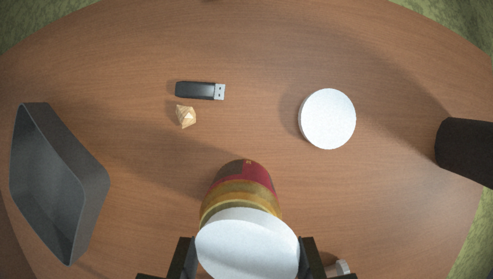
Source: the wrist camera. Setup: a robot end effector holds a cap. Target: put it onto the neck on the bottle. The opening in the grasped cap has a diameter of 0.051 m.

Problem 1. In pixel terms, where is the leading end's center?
(249, 248)
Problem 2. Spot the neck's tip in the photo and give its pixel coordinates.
(238, 235)
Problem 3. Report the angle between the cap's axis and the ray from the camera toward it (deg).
45°
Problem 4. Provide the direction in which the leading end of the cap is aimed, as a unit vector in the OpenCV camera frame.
[0.28, -0.21, 0.94]
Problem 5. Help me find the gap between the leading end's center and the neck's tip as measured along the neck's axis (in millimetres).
11.9 mm
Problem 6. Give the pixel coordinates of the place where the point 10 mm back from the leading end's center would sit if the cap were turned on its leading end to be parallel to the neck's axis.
(249, 260)
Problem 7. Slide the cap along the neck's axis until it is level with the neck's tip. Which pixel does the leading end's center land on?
(249, 236)
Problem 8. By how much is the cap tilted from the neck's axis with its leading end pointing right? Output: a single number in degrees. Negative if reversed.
15
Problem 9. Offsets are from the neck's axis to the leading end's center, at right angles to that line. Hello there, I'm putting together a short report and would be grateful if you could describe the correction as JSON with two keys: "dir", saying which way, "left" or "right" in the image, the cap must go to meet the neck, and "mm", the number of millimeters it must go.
{"dir": "left", "mm": 6.5}
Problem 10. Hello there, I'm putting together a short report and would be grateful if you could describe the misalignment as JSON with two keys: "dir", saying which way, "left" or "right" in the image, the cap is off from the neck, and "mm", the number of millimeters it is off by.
{"dir": "right", "mm": 6.5}
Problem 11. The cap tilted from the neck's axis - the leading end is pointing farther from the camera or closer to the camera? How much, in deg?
Closer, 5°
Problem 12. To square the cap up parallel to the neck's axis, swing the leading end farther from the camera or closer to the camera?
Farther
